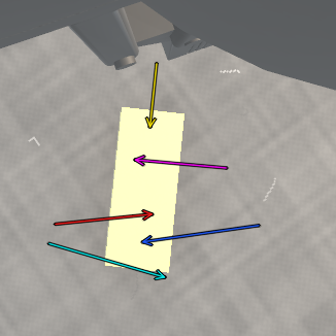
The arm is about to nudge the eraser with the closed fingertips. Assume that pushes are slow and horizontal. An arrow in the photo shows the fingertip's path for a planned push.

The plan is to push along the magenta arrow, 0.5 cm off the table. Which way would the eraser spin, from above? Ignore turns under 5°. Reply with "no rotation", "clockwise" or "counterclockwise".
counterclockwise
